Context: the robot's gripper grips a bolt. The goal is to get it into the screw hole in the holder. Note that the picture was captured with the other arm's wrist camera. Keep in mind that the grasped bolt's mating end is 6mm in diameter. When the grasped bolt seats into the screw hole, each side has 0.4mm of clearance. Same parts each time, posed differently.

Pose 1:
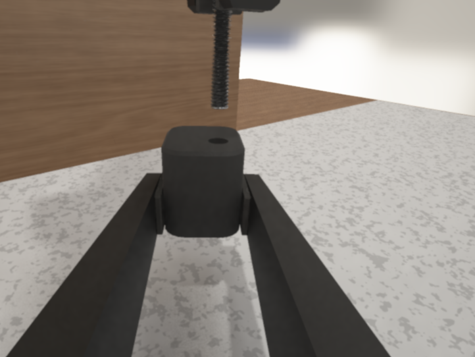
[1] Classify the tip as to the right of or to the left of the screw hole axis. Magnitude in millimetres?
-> 0 mm
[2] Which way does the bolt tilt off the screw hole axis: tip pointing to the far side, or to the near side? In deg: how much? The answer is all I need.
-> 0°
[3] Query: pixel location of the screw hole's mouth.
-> (218, 140)
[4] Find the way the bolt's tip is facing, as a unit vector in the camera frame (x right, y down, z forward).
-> [-0.02, 0.91, 0.42]

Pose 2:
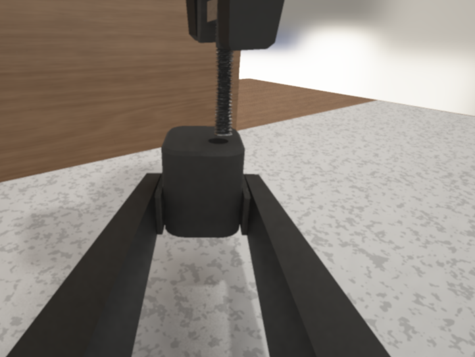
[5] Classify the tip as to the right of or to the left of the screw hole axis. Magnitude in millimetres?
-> Right, 2 mm
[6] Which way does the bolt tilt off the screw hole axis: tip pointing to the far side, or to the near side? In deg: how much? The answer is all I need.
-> Near side, 7°
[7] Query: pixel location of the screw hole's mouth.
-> (218, 140)
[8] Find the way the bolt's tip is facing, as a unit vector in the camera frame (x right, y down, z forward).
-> [-0.01, 0.95, 0.31]
